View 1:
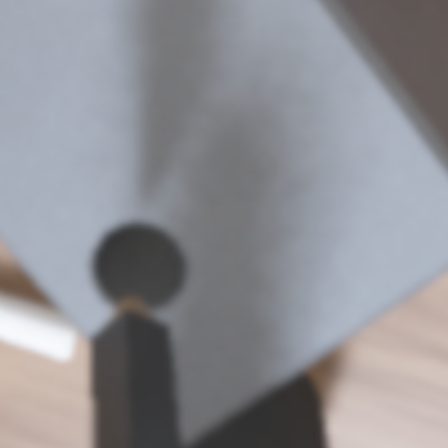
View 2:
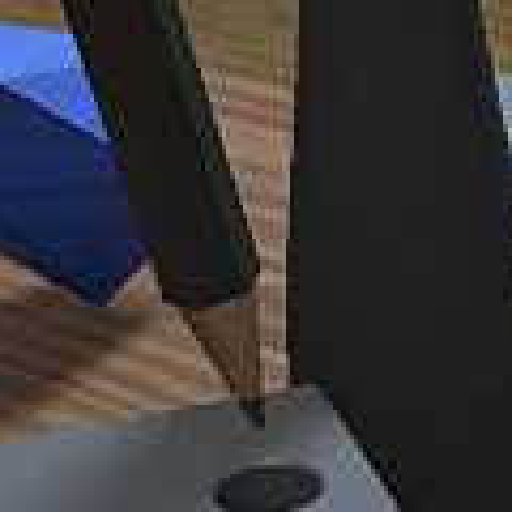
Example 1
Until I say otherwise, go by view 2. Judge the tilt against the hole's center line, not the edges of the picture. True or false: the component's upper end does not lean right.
true
